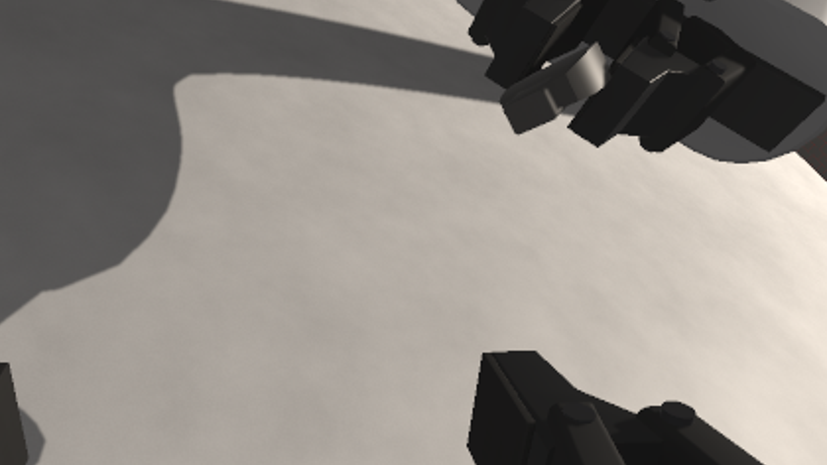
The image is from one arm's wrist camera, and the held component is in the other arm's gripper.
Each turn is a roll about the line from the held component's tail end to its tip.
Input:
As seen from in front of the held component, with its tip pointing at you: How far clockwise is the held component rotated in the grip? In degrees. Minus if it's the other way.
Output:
31

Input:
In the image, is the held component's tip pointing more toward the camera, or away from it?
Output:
Toward

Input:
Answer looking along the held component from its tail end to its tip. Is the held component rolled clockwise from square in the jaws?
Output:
No

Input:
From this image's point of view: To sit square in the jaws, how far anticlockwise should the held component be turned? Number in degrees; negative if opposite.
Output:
31

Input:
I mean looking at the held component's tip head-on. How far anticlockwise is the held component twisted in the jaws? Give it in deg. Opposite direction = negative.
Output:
-31
